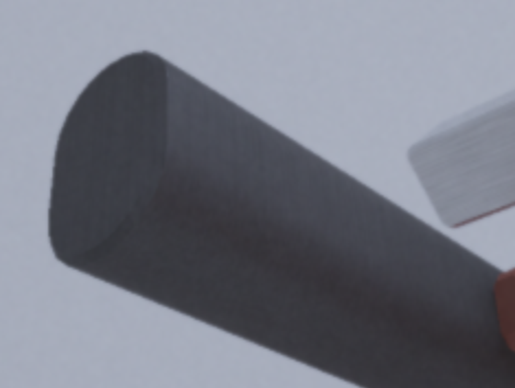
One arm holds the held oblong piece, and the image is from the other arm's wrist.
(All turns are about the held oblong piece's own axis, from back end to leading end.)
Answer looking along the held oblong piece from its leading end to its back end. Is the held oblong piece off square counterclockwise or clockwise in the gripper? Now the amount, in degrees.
counterclockwise, 6°
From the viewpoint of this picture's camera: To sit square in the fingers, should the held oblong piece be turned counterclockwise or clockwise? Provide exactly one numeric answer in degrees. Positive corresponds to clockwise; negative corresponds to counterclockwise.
6
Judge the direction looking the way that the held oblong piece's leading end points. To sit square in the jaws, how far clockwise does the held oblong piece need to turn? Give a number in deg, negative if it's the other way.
-6
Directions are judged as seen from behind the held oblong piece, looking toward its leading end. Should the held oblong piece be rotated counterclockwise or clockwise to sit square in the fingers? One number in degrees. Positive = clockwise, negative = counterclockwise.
-6
